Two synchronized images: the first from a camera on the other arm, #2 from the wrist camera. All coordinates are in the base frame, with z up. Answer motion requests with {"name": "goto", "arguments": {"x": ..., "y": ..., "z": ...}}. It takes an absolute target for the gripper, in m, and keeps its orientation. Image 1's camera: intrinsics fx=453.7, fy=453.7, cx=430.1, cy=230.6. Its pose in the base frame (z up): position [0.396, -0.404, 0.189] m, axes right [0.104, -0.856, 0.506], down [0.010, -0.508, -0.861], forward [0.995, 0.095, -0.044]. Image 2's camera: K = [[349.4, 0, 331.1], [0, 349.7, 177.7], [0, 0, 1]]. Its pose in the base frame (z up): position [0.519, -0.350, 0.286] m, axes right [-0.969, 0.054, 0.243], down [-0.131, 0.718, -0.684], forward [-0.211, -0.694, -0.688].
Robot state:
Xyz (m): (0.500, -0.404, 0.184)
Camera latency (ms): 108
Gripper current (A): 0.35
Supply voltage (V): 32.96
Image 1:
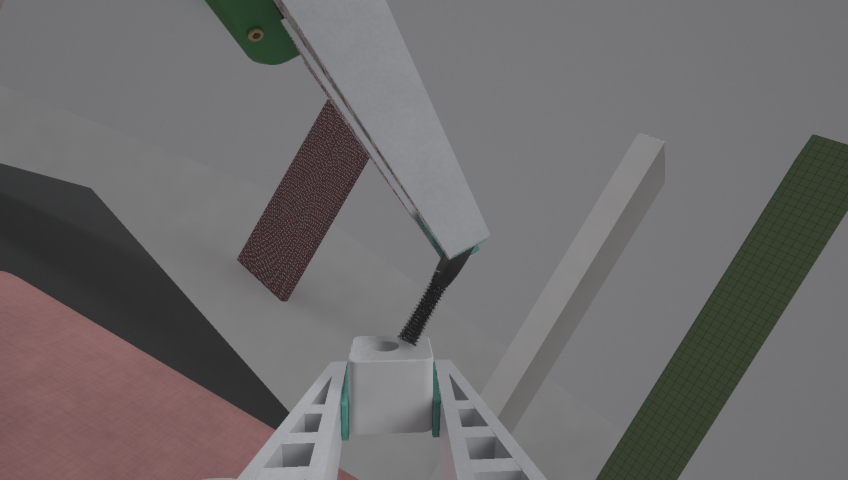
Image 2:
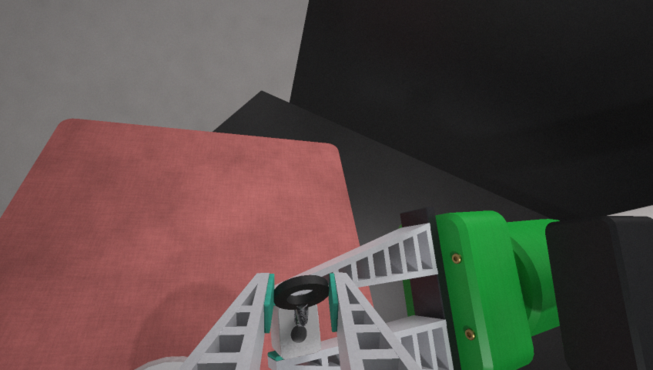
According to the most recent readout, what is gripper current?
0.35 A
